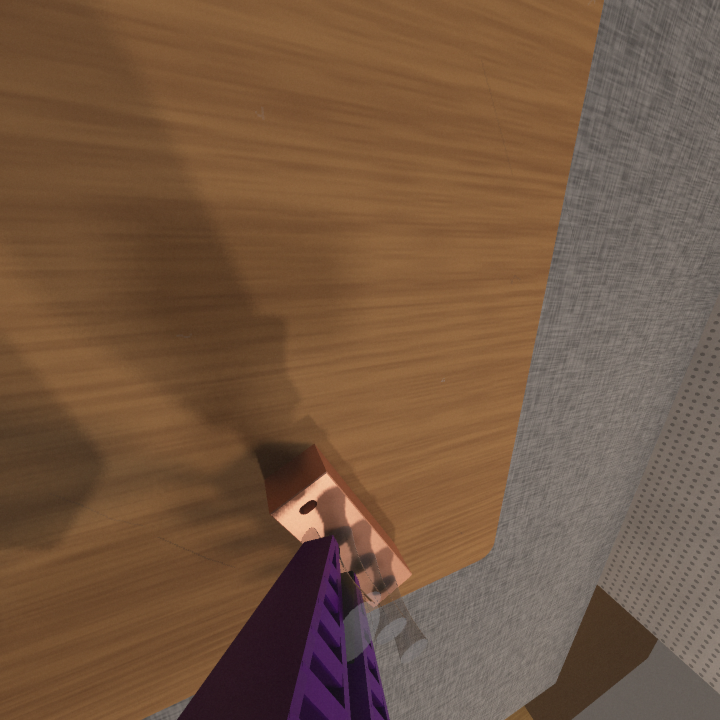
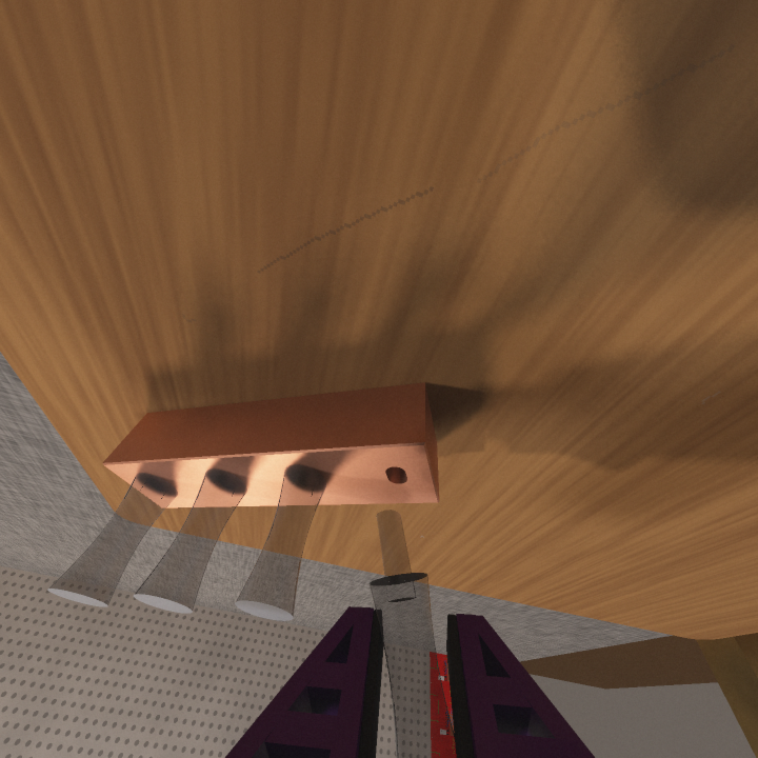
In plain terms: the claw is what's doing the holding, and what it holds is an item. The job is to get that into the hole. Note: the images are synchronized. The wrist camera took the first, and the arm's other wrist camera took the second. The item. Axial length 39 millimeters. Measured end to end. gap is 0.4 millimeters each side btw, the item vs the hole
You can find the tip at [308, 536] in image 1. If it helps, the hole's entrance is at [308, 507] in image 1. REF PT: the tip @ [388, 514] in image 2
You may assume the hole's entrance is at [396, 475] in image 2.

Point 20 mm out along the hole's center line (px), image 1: [322, 554]
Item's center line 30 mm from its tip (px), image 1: [342, 602]
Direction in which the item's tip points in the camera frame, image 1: [-0.44, -0.02, 0.90]
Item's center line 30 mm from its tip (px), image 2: [424, 733]
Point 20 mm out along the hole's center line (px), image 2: [389, 571]
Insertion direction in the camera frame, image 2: [0.10, -0.66, 0.75]
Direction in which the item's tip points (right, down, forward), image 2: [-0.15, -0.76, 0.63]
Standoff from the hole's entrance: 10.6 mm
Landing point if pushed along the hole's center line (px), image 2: [392, 468]
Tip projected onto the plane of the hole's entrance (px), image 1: [302, 512]
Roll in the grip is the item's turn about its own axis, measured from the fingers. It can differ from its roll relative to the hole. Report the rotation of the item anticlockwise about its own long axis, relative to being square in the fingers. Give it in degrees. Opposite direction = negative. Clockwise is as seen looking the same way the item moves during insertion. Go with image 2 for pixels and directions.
22
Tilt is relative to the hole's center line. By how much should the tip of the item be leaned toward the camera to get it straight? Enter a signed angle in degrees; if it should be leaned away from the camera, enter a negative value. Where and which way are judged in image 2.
-9°
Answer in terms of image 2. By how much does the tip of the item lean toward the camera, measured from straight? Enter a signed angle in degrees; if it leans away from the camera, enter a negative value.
9°
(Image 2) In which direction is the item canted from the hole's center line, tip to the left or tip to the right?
Left
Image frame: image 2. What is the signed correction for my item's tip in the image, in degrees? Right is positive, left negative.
15°
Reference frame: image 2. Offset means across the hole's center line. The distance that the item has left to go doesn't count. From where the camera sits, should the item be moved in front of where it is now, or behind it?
behind
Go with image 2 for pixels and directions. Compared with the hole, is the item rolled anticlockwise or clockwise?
Anticlockwise
